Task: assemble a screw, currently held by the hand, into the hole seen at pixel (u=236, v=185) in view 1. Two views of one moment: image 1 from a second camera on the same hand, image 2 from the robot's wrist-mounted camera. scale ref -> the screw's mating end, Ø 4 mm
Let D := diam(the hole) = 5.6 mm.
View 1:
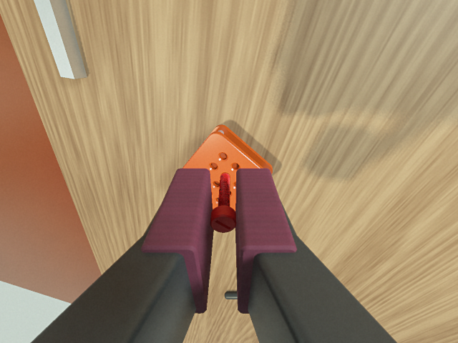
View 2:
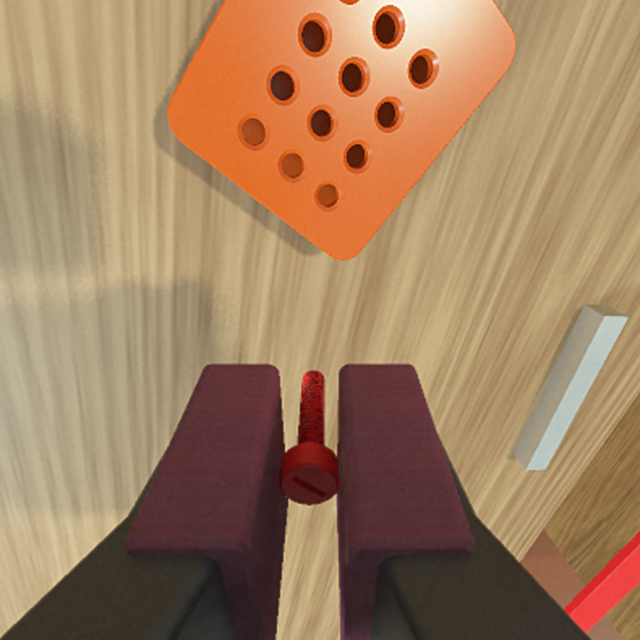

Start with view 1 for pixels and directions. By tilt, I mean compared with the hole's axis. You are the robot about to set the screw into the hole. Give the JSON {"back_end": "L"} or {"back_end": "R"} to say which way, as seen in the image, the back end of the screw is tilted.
{"back_end": "R"}

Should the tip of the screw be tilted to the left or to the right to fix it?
The tip should be tilted to the right.

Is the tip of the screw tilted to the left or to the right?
The tip is tilted to the left.

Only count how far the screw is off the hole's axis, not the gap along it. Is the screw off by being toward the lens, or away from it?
Toward the lens, 42.4 mm.

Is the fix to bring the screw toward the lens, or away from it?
Away from the lens, 42.4 mm.

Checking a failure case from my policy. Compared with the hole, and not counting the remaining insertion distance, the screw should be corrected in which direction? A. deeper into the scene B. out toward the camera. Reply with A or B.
A
